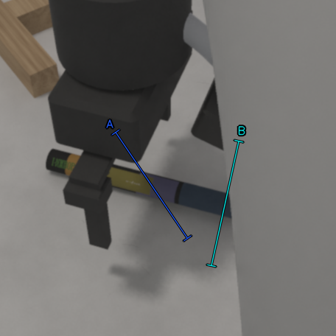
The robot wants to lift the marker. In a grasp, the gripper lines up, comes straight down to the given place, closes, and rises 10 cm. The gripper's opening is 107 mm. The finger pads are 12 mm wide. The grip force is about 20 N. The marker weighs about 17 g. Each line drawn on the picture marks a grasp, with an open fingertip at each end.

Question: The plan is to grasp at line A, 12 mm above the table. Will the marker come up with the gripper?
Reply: No
